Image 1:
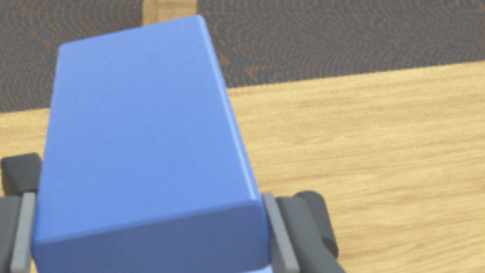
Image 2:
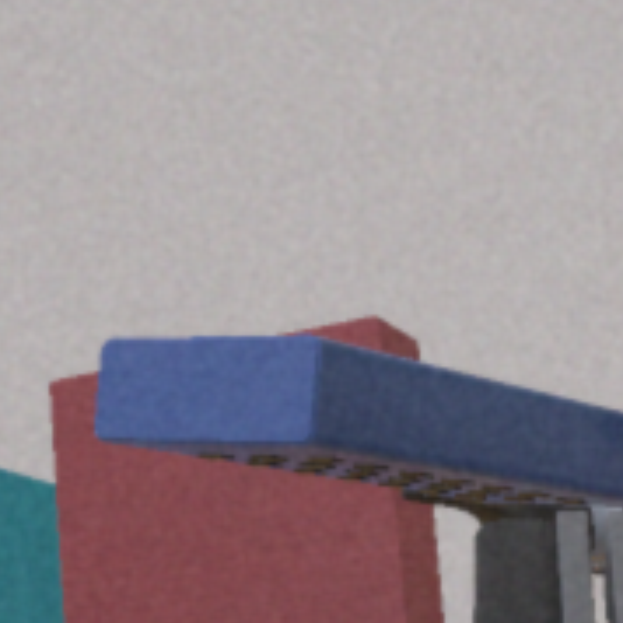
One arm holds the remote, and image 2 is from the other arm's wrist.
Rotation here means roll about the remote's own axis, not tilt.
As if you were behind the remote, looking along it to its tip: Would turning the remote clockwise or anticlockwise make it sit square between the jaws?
clockwise
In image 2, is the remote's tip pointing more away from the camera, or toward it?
toward
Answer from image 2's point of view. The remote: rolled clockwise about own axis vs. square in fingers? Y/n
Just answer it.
yes
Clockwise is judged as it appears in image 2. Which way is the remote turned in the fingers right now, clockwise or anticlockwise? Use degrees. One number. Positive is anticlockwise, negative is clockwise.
-12.7
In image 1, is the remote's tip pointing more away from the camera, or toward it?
away
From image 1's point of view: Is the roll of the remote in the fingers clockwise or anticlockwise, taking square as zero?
anticlockwise
